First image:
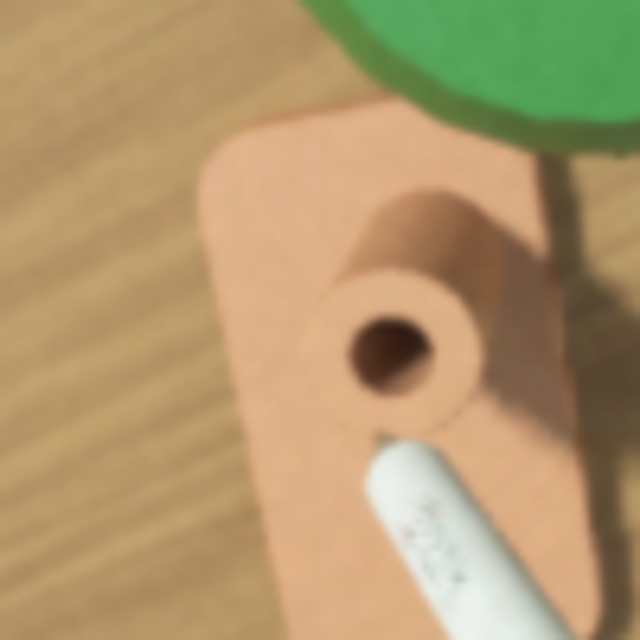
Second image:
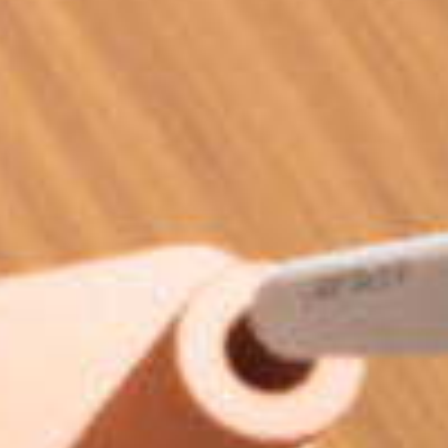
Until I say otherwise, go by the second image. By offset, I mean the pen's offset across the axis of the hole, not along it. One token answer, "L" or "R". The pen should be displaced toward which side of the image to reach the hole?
R

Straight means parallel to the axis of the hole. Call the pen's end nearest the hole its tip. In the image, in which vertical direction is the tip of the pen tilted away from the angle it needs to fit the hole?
Up

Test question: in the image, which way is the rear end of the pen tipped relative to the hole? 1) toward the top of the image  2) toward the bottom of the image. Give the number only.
2

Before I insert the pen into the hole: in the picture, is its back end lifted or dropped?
Dropped
